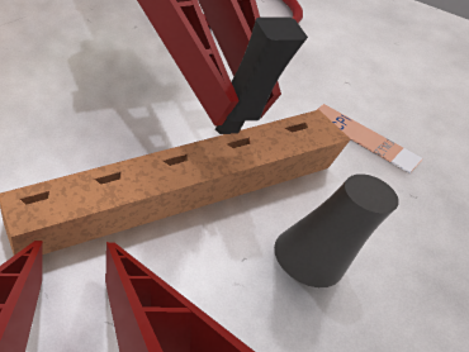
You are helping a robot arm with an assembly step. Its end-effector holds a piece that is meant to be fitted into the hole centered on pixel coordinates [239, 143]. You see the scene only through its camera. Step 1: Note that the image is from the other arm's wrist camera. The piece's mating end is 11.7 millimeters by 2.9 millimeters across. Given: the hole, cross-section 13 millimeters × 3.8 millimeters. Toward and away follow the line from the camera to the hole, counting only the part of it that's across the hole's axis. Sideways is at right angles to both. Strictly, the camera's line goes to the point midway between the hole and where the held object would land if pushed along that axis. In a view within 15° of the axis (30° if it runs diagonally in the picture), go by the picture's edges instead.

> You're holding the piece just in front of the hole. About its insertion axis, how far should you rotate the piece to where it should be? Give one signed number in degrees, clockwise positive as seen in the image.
-13°
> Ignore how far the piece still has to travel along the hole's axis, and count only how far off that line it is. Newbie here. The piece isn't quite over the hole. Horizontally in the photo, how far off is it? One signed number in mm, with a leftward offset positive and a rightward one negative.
+6.9 mm
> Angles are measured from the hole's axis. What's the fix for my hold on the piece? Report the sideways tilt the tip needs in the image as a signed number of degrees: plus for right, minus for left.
3°
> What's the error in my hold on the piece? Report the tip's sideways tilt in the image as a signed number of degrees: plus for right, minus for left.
-3°
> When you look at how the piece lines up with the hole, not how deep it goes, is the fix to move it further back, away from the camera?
Yes
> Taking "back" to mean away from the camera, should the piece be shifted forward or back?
back
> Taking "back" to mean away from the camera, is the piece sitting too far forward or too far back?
too far forward
